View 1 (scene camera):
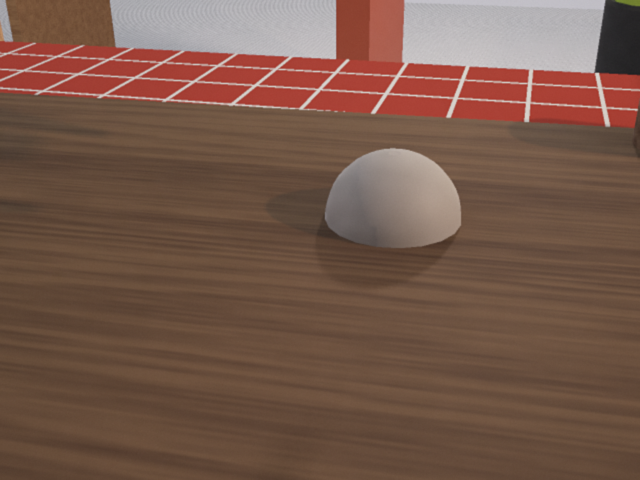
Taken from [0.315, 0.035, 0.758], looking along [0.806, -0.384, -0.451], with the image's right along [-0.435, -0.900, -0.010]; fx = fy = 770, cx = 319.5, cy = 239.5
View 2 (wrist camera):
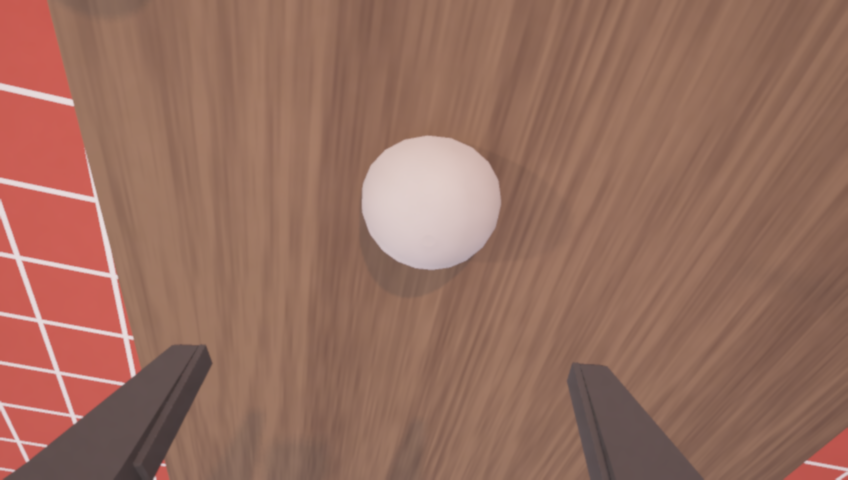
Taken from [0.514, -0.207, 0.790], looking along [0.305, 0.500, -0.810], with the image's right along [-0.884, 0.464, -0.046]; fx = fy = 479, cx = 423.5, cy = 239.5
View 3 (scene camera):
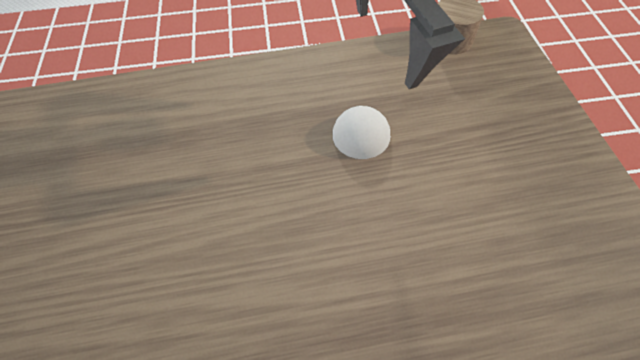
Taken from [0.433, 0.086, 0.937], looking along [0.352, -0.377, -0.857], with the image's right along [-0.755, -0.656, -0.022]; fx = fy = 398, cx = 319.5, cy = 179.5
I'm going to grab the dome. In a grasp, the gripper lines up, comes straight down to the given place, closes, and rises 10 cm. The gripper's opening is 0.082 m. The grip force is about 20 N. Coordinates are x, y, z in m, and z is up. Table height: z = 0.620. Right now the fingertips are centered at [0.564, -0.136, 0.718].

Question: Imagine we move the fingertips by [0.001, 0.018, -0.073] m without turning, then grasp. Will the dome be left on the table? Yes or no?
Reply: Yes

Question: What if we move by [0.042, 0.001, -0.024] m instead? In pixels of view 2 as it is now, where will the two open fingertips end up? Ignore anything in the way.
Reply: [140, 332] and [414, 345]

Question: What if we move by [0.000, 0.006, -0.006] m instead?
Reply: [237, 351] and [572, 367]
